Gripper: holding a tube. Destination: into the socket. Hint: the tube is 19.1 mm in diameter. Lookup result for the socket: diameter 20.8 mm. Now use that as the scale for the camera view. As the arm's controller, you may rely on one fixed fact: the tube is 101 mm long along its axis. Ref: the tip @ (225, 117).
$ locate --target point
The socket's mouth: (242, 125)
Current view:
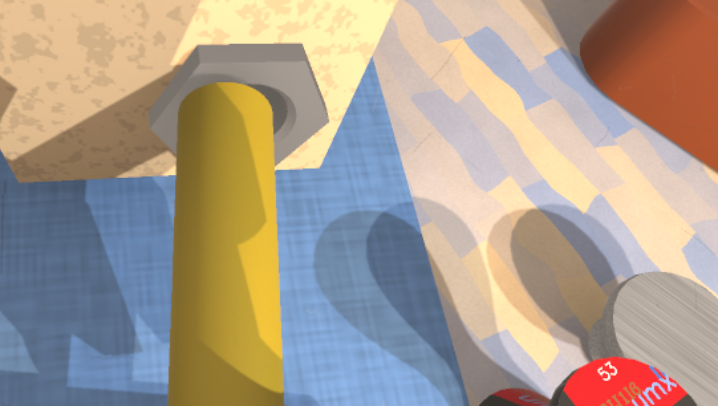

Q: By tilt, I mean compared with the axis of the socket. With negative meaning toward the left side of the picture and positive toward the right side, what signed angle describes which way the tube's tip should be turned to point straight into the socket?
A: -7°
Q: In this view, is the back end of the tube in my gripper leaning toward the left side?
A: Yes
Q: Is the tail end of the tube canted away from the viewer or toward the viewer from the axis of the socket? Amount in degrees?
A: 1° toward
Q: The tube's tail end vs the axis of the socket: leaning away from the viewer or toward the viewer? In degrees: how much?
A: 1° toward
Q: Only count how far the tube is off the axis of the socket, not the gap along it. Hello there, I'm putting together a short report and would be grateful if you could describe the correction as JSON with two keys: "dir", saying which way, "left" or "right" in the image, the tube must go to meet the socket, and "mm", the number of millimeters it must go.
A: {"dir": "right", "mm": 3.3}
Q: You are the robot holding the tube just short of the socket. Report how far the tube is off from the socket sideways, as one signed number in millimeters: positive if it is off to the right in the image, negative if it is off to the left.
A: -3.3 mm
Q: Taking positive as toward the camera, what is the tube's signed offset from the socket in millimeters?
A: +8.1 mm
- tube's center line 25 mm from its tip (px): (225, 228)
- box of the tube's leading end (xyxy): [177, 82, 272, 147]
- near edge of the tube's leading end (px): (219, 82)
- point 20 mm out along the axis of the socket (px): (254, 205)
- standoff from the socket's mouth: 3.9 mm
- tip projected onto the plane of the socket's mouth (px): (222, 101)
